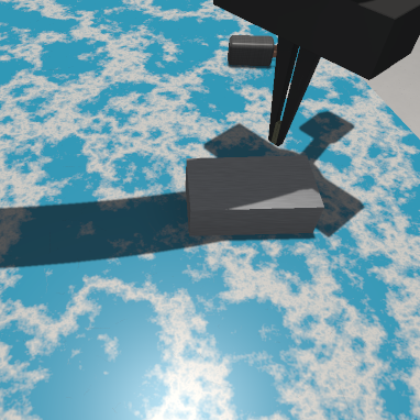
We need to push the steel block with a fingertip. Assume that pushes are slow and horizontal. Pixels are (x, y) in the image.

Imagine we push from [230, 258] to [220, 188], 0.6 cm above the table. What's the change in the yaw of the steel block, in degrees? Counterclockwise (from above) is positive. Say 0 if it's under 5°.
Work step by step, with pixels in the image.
In the image, it goes mostly up.
The center of mass is at [248, 195]. Projected to the push's height, it's at [247, 203].
The push's line passes left of the center of mass.
Pushing up, left of the center of mass, turns it clockwise.
Answer: -45
